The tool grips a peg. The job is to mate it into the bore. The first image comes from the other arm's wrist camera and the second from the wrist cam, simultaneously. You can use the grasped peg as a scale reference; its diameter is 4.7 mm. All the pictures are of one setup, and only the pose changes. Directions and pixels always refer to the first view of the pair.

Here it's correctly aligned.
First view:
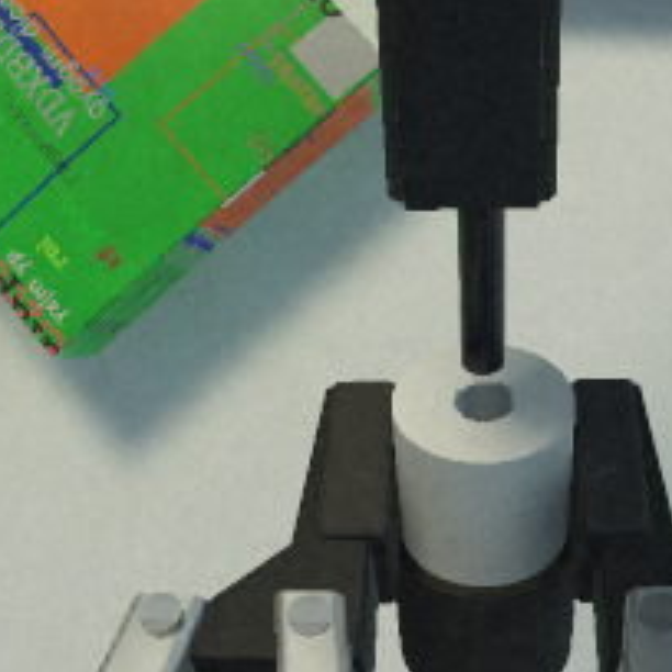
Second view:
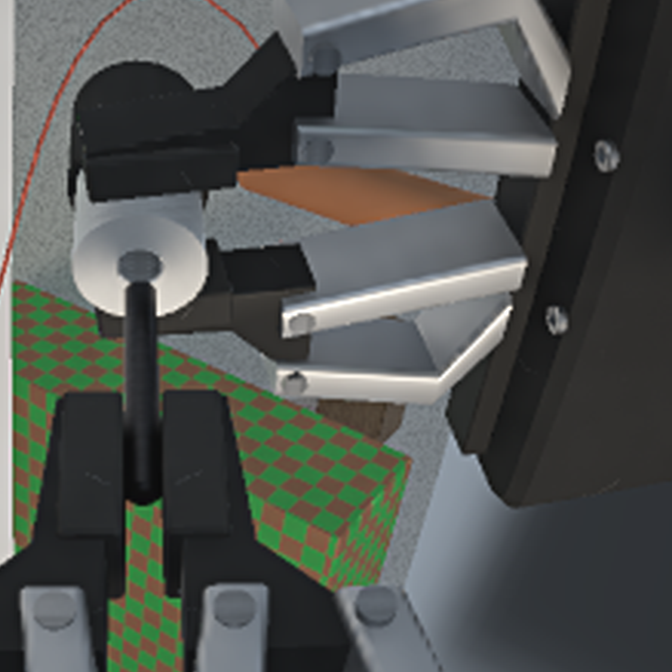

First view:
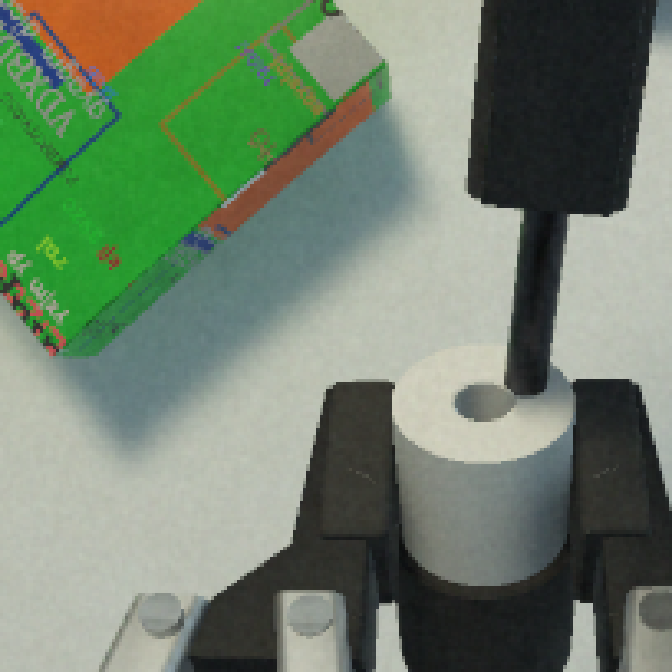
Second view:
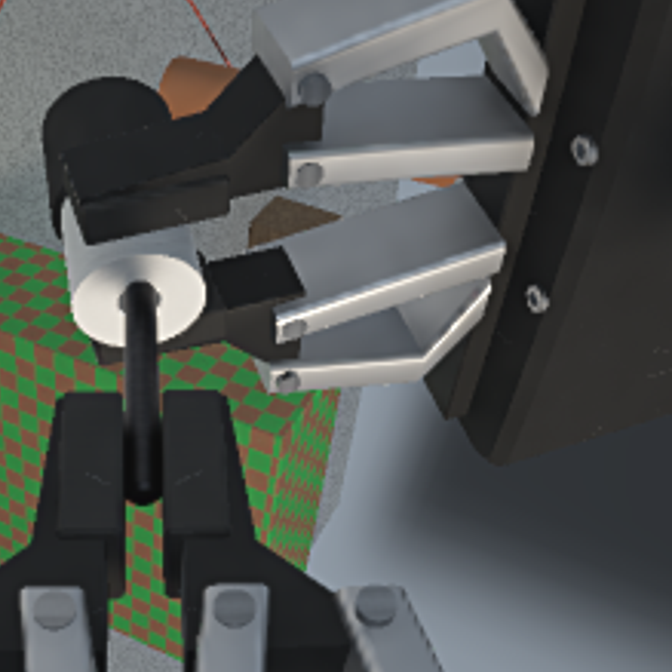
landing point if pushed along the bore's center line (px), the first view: (524, 400)
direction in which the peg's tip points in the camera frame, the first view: [-0.08, 0.85, 0.53]
